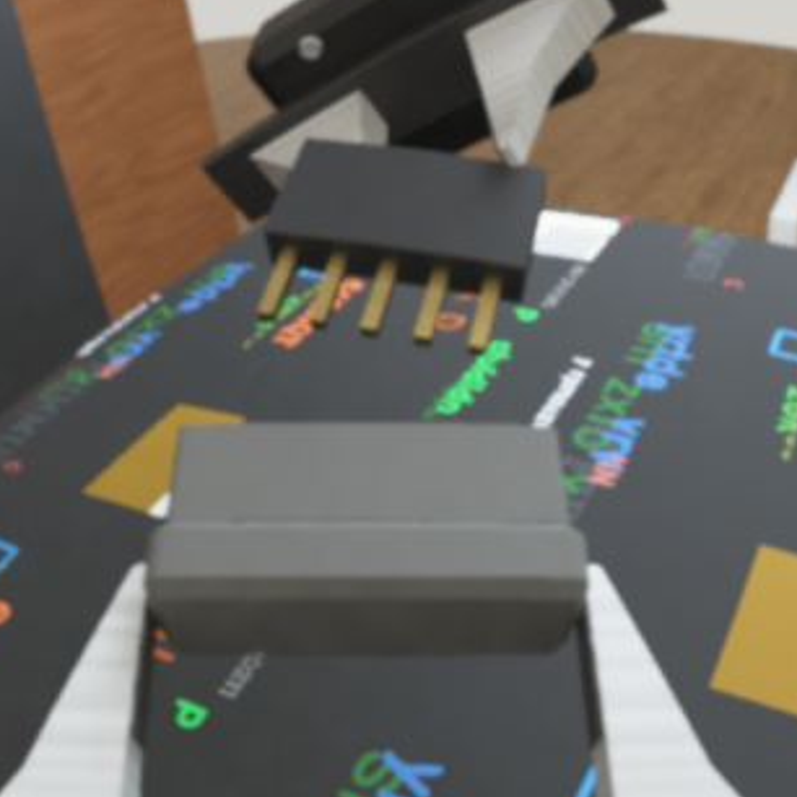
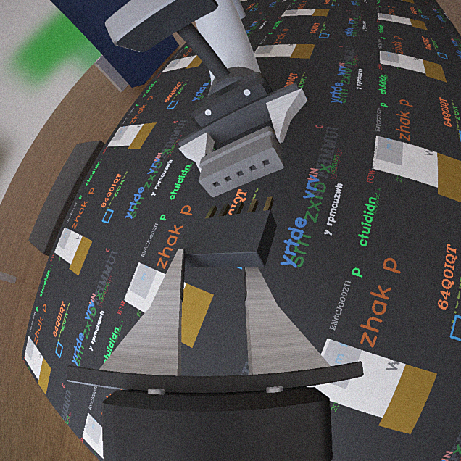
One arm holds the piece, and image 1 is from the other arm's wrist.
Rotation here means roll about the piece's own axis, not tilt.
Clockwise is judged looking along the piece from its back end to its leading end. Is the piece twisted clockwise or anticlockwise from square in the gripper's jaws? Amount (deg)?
Anticlockwise, 29.8 deg
